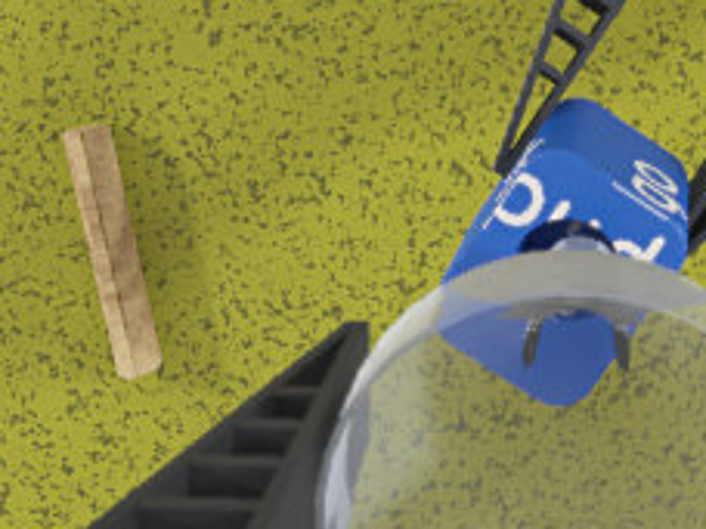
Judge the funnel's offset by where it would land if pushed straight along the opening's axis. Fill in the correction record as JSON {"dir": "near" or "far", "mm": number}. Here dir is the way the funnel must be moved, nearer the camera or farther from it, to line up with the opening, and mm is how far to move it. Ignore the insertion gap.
{"dir": "far", "mm": 3.8}

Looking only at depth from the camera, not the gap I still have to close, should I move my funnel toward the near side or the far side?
Toward the far side.

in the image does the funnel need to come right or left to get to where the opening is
left

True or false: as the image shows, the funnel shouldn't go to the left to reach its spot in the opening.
False

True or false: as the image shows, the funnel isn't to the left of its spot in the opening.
True

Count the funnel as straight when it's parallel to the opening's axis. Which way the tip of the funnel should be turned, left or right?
It should be turned to the right.
